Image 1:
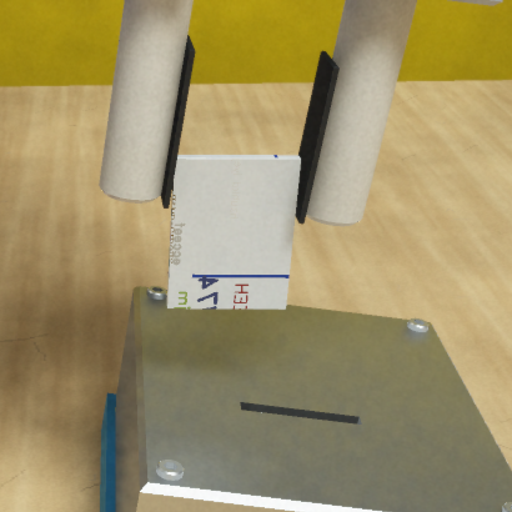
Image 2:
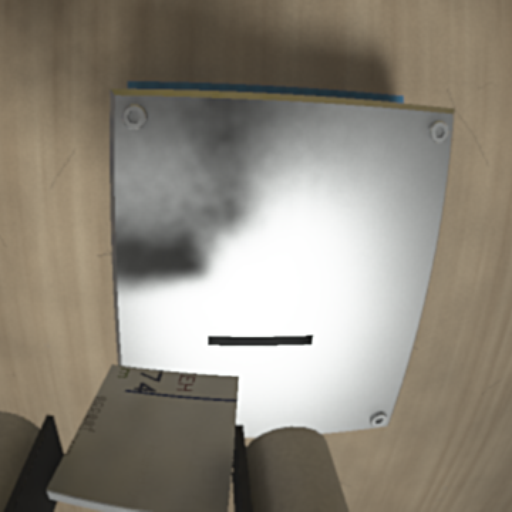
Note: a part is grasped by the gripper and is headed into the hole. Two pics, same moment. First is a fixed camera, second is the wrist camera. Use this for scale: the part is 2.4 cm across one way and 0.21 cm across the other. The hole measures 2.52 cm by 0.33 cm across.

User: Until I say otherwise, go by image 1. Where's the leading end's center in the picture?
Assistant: (225, 307)
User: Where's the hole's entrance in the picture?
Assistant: (300, 413)
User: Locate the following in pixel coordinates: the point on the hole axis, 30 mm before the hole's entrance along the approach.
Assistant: (332, 282)
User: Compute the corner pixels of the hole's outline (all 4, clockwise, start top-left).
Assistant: (239, 401), (359, 416), (362, 424), (241, 409)
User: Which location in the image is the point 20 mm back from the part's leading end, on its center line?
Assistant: (232, 215)
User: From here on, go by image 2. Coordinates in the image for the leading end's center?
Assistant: (174, 374)
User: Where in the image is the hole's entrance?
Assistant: (261, 341)
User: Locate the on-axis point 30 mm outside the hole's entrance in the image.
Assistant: (280, 431)
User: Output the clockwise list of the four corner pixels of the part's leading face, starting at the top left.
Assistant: (112, 363), (239, 374), (239, 383), (113, 372)
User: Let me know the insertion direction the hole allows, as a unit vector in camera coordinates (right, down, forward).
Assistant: [0.00, -0.19, 0.98]
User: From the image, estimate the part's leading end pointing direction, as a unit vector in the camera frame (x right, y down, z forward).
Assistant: [0.11, -0.19, 0.98]
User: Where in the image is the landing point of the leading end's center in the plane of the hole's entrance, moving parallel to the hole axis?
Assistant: (180, 322)
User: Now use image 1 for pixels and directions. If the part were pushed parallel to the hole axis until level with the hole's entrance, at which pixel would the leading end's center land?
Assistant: (209, 390)
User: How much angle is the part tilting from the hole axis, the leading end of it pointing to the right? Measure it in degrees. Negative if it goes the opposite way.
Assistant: 6
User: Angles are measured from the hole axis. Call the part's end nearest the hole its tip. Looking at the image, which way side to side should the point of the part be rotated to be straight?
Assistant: Left
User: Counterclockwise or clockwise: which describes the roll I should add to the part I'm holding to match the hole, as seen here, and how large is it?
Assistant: Clockwise, 2°.
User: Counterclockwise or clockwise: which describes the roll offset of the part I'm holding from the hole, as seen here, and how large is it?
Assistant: Counterclockwise, 2°.
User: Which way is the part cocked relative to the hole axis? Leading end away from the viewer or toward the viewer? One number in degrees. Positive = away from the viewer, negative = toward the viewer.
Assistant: 2
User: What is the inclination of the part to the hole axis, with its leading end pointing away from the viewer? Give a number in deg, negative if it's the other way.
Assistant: 2
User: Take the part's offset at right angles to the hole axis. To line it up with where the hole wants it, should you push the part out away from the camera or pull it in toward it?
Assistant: Pull in
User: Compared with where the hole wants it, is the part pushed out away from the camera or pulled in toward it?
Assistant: Pushed out
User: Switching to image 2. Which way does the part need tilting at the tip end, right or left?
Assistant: Left
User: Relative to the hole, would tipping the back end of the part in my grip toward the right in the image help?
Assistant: Yes
